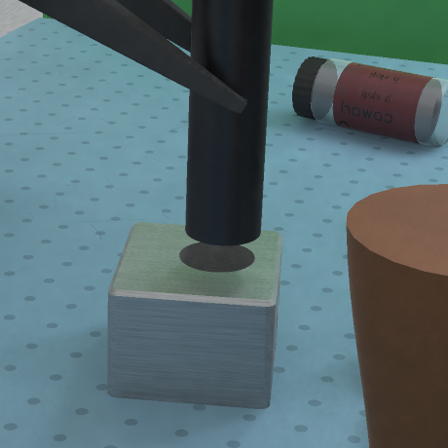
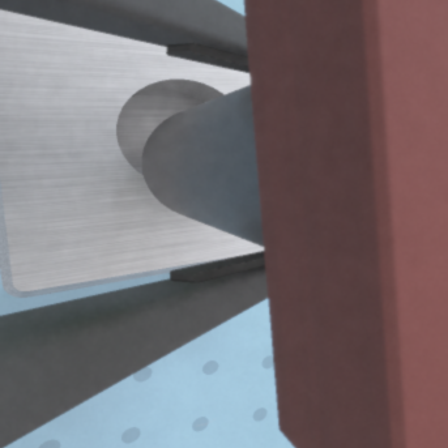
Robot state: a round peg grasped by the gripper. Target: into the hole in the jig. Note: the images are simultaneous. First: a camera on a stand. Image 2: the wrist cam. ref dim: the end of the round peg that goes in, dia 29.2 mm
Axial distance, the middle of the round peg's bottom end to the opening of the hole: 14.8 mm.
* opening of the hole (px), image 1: x=216, y=256
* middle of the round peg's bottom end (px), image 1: x=222, y=230
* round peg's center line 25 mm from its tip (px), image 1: x=225, y=169
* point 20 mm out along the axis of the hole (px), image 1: x=218, y=209
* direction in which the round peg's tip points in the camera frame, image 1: [-0.02, 0.92, 0.39]
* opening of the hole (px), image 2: x=186, y=133
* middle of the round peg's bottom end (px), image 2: x=211, y=163
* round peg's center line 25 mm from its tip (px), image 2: x=238, y=163
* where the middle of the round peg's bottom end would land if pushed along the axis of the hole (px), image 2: x=199, y=163
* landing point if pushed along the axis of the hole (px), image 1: x=221, y=265

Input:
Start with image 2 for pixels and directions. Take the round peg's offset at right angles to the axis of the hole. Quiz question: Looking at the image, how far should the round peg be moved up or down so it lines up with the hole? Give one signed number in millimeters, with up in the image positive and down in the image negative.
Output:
+8.3 mm

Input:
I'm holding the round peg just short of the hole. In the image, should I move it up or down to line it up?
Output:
up

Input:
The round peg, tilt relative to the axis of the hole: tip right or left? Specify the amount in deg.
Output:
0°

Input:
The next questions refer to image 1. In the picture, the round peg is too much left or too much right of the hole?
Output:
Too much right

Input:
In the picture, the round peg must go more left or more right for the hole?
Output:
More left
